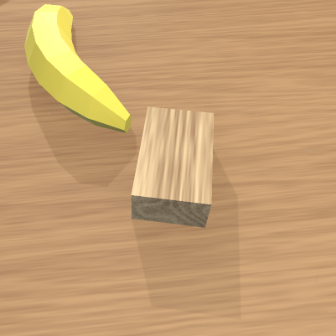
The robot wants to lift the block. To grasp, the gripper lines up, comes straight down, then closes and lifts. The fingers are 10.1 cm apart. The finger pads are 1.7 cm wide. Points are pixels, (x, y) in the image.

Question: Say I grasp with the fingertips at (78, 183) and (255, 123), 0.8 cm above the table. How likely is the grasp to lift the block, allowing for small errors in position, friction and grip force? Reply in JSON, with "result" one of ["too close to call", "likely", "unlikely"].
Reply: {"result": "likely"}
